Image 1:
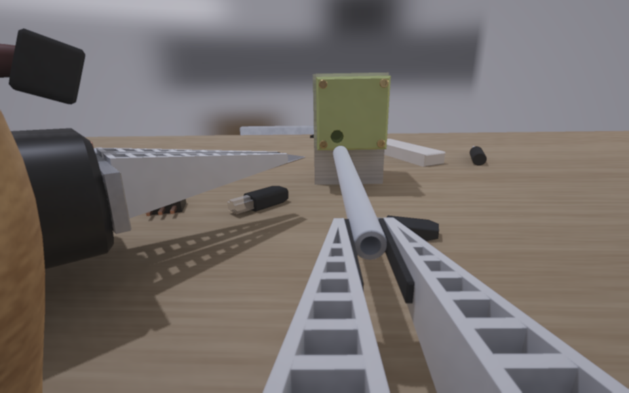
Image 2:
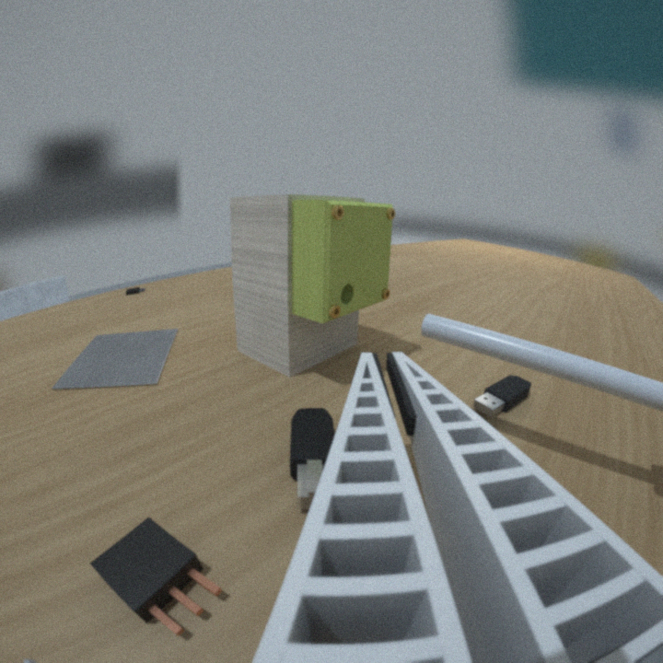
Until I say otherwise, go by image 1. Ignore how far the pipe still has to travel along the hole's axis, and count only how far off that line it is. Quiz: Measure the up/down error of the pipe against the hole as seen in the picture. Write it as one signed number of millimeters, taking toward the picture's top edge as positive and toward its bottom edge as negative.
-5 mm

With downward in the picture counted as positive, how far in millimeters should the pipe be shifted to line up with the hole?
-5 mm
